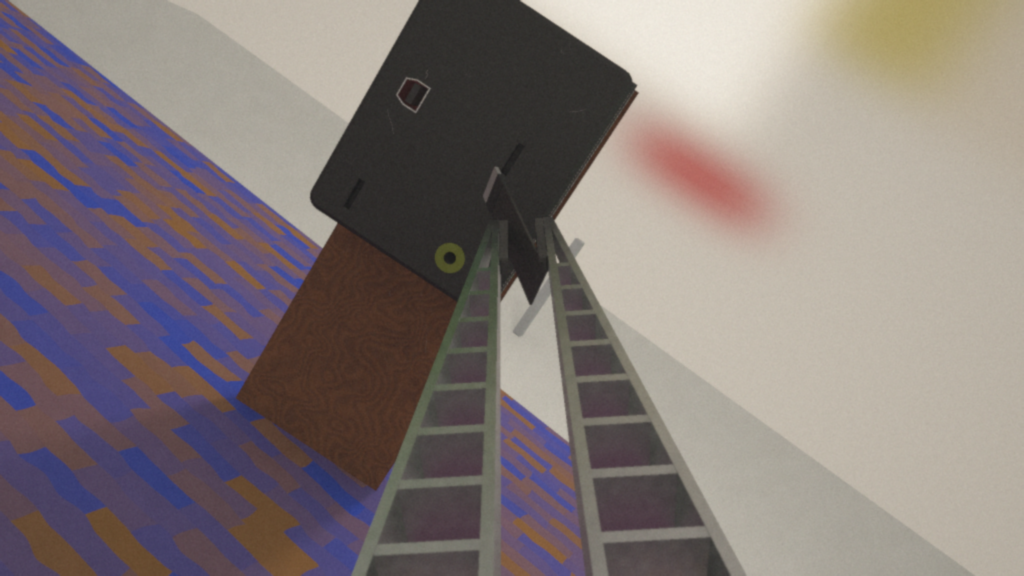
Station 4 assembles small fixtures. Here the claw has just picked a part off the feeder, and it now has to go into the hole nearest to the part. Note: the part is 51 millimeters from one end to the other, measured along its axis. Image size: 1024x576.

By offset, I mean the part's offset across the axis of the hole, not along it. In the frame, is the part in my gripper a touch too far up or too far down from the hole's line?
down
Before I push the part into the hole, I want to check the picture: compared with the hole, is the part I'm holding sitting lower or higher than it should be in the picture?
lower
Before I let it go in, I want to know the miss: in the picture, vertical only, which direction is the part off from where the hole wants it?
Down
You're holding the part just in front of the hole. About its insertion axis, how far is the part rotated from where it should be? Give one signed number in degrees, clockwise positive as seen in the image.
-13°
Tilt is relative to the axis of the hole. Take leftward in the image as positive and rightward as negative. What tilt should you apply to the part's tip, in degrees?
-20°
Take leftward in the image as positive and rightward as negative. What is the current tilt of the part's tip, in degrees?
20°
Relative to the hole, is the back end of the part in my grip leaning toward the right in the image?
Yes
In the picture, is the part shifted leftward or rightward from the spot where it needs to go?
It's shifted leftward.
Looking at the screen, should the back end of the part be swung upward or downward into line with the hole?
upward
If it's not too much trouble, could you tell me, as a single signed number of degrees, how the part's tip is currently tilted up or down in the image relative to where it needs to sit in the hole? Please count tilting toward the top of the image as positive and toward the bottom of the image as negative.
+27°
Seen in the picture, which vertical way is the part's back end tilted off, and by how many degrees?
Down, 27°
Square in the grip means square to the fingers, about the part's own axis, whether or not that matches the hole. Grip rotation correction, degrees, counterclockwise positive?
+25°
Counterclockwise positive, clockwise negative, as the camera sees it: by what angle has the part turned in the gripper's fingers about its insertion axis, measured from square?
-25°
